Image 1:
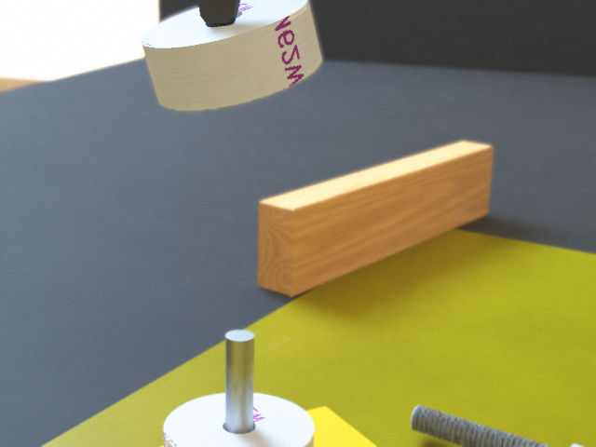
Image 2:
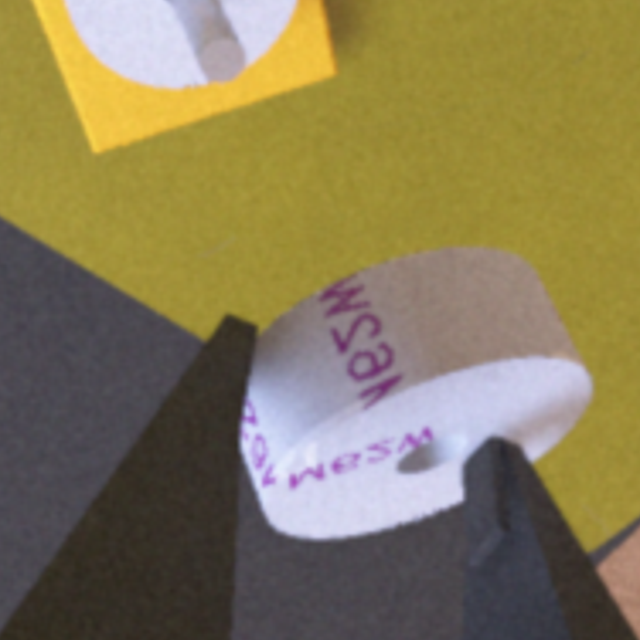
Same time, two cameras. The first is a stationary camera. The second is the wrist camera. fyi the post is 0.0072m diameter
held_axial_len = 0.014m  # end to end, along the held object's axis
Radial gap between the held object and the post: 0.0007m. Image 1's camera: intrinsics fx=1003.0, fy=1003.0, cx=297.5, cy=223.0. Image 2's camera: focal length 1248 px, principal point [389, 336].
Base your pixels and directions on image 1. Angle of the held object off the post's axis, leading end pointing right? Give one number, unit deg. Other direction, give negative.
15

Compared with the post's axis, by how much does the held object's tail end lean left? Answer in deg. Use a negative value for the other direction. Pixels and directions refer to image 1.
15

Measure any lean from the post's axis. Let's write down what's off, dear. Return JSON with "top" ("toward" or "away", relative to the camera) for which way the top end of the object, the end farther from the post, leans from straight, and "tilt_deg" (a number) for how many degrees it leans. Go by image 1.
{"top": "toward", "tilt_deg": 8}

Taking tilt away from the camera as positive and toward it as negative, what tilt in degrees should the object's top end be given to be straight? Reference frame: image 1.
+8°

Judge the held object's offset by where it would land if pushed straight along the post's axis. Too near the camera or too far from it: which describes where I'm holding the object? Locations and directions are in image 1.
Too near the camera.

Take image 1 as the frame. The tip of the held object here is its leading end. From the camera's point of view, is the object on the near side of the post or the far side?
The near side.

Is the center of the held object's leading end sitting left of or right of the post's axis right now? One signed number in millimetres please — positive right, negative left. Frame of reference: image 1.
0

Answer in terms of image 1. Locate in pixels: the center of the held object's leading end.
[240, 78]

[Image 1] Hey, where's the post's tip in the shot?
[239, 335]

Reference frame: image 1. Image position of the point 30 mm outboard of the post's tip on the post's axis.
[240, 219]

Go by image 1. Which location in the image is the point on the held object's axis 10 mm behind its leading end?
[228, 36]

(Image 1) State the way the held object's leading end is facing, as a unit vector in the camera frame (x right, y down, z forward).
[0.23, 0.88, 0.41]

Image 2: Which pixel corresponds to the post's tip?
[223, 61]

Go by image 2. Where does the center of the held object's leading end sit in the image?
[385, 347]

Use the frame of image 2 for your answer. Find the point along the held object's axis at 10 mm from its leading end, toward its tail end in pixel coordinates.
[417, 421]

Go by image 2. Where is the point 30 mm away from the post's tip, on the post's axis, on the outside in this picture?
[278, 174]

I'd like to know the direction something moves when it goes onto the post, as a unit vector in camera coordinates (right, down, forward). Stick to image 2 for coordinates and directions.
[-0.33, -0.65, 0.68]

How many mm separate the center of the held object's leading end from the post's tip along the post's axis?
64 mm

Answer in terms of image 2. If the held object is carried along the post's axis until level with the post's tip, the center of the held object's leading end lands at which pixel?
[244, 66]

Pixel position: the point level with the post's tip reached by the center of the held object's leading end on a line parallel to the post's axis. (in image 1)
[238, 340]
